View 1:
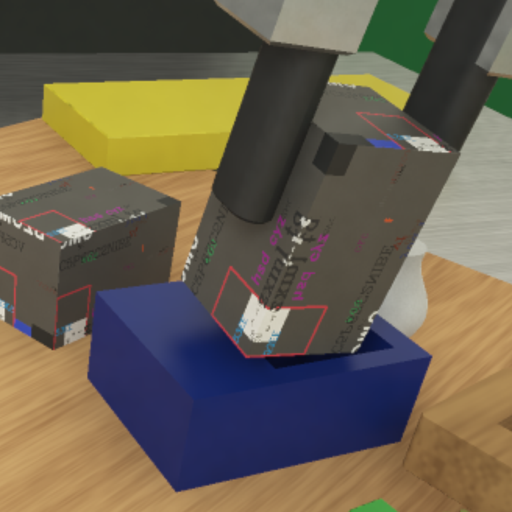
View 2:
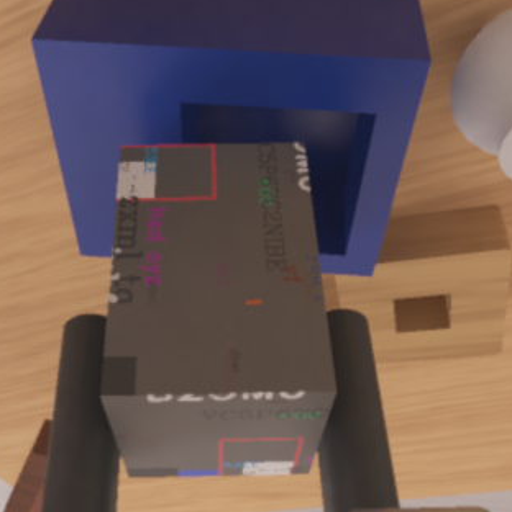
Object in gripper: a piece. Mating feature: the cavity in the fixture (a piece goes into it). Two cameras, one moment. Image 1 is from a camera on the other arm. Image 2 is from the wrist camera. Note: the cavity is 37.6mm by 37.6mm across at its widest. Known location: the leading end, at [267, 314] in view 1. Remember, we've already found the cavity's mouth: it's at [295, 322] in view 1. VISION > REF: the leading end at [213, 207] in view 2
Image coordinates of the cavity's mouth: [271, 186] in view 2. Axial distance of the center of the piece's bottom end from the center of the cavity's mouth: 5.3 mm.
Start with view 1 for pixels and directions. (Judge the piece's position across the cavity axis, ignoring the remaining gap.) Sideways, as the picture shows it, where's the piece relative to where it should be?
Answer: Too far left

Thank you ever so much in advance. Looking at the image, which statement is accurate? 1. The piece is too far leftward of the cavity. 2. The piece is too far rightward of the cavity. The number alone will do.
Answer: 1

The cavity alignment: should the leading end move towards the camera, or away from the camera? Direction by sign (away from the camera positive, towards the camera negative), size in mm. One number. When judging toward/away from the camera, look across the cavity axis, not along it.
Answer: 9.5

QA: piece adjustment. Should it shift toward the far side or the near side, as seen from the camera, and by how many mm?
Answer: Far side, 9.5 mm
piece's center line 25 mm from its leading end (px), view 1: [305, 228]
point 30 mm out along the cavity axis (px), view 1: [323, 216]
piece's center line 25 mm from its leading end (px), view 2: [215, 303]
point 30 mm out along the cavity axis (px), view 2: [263, 289]
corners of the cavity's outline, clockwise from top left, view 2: [180, 102], [376, 113], [345, 255], [186, 244]
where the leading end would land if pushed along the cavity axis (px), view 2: [215, 191]
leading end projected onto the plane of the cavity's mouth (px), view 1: [263, 332]
